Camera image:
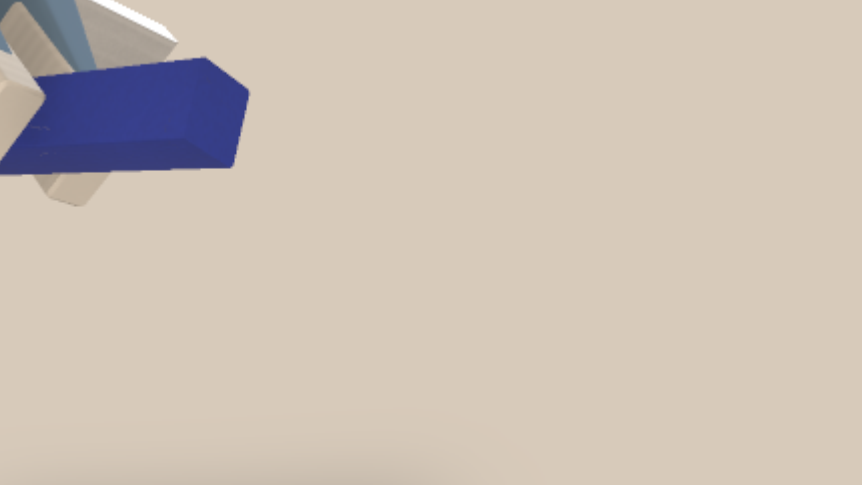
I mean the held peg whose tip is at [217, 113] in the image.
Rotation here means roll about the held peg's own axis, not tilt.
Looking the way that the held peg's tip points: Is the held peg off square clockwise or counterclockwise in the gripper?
counterclockwise
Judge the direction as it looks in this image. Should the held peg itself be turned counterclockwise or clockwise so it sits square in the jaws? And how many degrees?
counterclockwise, 8°
